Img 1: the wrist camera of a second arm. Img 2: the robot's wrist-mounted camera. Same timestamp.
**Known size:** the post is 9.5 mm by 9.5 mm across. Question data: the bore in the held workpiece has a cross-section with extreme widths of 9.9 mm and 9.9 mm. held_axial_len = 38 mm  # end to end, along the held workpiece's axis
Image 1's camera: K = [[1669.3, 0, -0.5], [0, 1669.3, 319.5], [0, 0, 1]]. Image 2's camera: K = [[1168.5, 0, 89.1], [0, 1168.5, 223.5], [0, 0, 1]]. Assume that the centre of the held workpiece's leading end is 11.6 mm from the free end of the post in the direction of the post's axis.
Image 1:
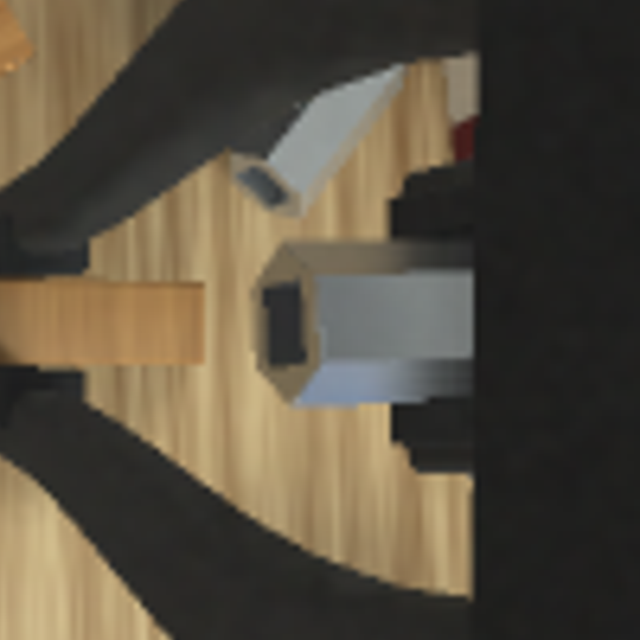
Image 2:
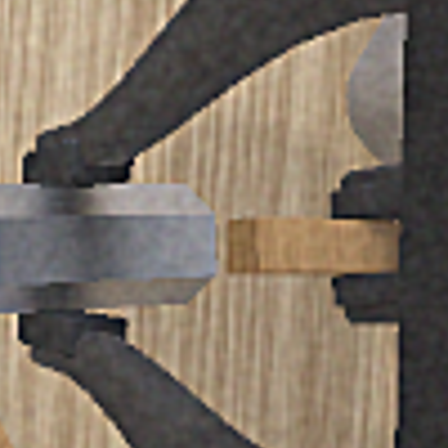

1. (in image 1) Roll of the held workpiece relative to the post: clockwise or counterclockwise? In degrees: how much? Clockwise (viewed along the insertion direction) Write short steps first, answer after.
Across its leading end, its midline runs from [279, 246] to [288, 403]
Matched to the post, that would run from [282, 245] to [285, 402]
So it's rolled about 4° clockwise
=> Clockwise, 4 degrees
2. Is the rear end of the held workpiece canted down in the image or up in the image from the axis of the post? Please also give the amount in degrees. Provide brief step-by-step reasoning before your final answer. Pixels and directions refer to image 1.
Leading end at [284, 324]
20 mm back along its center line: [433, 319]
If it were straight, that would be at [433, 325]
The difference has a component of 6.1 px up in the image
At about 8.26 px/mm, that's 6.1 / 8.26 = 0.7 mm
Its rear end leans asin(0.7 / 20) = 2° that way, so its leading end points down in the image
=> Up, 2 degrees
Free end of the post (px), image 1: [188, 323]
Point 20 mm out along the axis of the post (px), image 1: [342, 324]
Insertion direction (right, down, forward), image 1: [-0.96, -0.01, -0.30]
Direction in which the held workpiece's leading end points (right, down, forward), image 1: [-0.95, 0.03, -0.30]
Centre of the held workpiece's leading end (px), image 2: [188, 244]
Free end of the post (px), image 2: [242, 246]
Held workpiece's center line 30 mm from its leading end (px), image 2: [21, 248]
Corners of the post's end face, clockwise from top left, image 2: [225, 220], [257, 215], [259, 272], [227, 275]
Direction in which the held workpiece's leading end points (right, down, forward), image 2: [0.89, -0.02, 0.45]
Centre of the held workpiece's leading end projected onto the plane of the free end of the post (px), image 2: [247, 245]
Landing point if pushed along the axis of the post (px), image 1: [193, 323]
